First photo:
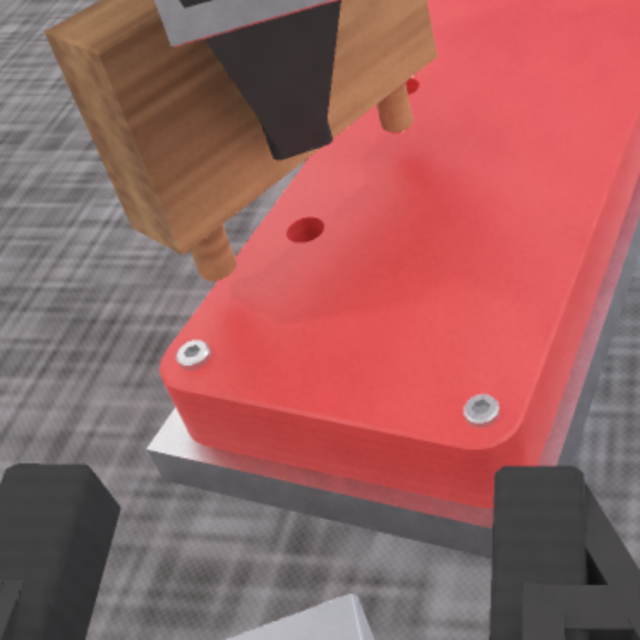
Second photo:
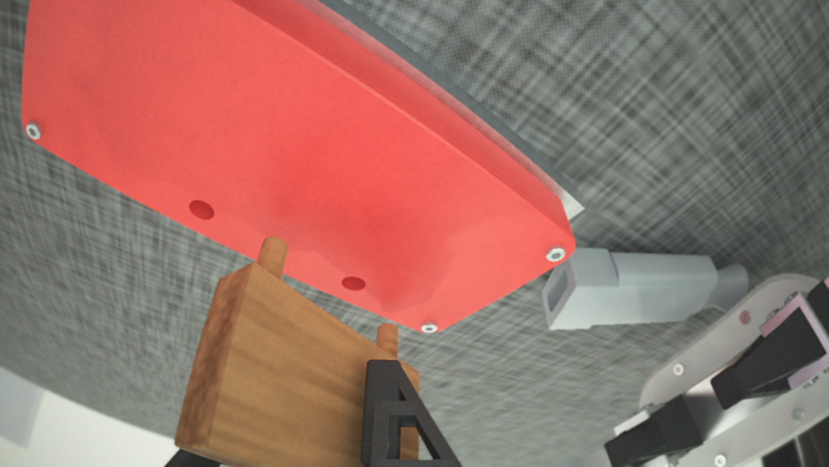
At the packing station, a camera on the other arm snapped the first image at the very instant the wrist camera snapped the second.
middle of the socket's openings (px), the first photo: [358, 152]
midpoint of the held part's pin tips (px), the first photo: [315, 192]
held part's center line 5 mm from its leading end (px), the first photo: [308, 169]
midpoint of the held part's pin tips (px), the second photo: [338, 291]
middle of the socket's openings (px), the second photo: [280, 249]
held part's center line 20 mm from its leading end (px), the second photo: [328, 366]
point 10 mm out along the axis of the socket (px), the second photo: [271, 284]
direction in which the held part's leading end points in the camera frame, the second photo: [0.01, -0.75, 0.67]
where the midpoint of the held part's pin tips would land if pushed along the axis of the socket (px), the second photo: [340, 275]
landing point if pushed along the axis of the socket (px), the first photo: [321, 213]
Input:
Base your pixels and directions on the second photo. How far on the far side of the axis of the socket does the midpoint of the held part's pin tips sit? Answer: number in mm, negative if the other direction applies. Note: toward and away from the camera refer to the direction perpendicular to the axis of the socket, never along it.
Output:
5
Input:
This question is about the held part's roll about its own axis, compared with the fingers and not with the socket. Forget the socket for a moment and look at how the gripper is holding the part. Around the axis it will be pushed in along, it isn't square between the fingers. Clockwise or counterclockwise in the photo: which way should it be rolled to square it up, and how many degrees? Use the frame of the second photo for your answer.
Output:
clockwise, 31.4 degrees
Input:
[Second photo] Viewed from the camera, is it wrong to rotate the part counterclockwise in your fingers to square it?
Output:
Yes
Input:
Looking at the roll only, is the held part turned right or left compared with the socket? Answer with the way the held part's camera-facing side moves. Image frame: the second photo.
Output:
right
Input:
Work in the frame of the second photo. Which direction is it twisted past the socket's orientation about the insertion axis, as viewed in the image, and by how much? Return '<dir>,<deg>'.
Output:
clockwise,18.2
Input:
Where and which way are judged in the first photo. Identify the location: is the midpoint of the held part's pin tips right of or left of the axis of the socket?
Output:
left
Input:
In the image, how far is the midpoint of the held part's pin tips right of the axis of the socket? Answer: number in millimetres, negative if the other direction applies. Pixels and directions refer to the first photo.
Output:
-9
